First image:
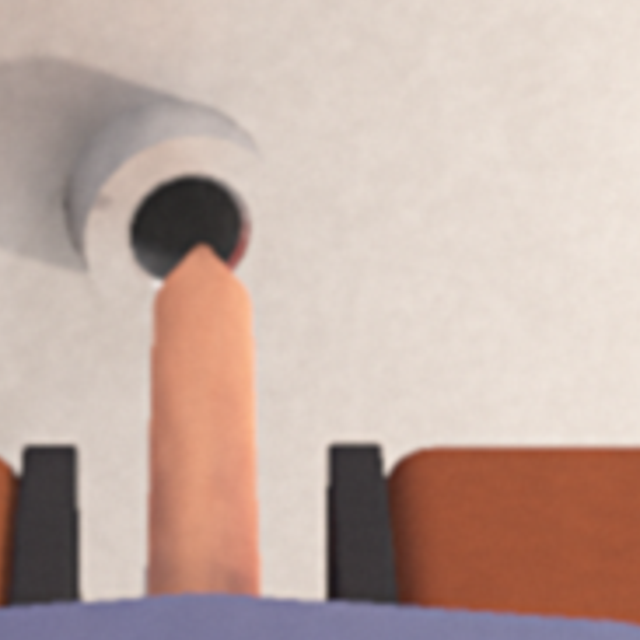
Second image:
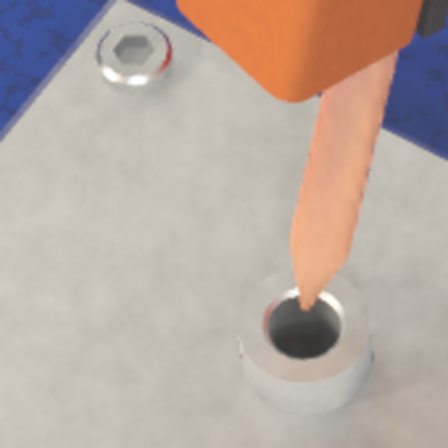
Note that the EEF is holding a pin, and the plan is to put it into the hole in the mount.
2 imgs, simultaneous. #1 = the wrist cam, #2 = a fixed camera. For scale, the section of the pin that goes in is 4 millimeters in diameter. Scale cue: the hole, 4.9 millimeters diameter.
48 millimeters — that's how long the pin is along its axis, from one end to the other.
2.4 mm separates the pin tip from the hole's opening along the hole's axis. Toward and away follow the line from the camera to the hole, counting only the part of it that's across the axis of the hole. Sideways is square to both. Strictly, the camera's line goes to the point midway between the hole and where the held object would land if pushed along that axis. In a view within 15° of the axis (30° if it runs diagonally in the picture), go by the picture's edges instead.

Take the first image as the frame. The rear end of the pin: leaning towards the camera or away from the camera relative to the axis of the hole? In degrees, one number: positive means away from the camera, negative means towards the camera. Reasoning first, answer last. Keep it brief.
Leading end at (201, 251)
20 mm back along its center line: (202, 469)
If it were straight, that would be at (335, 471)
The difference has a component of 61.7 px towards the camera
At about 23.37 px/mm, that's 61.7 / 23.37 = 2.6 mm
Its rear end leans asin(2.6 / 20) = 7° that way, so its leading end points away from the camera
So: -7

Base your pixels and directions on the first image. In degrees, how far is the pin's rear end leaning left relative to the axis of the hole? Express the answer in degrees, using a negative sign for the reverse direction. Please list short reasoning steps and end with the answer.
Leading end at (201, 251)
20 mm back along its center line: (202, 469)
If it were straight, that would be at (335, 471)
The difference has a component of 112.1 px left
At about 27.37 px/mm, that's 112.1 / 27.37 = 4.1 mm
Its rear end leans asin(4.1 / 20) = 12° that way, so its leading end points right
So: 12

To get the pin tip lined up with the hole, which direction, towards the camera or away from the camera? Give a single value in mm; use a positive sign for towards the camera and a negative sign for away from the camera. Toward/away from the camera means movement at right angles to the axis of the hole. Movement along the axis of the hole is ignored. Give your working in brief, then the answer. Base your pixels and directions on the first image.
The first image: leading end at (201, 251), hole at (187, 234)
The second image: leading end at (305, 306), hole at (304, 324)
Let g be the gap along the axis, d the offset away from the first image's camera, and s the offset to the right in the first image
s ≈ 0.1 mm
In the first image it looks 0.9 mm out along the axis: 0.47 g + 0.89 d = 0.9
In the second image it looks 0.1 mm across the axis (right is positive): -0.92 d - 0.39 s = 0.1
Solving: g = 2.2 mm, d = -0.2 mm
So: -0.2
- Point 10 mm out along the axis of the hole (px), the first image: (248, 335)
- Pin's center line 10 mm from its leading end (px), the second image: (329, 201)
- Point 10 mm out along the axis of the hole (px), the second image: (298, 237)
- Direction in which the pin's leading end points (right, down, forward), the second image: [-0.13, 0.81, 0.57]
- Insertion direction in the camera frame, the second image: [0.07, 0.72, 0.69]
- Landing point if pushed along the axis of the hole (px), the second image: (306, 326)
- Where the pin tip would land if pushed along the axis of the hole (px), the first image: (187, 228)
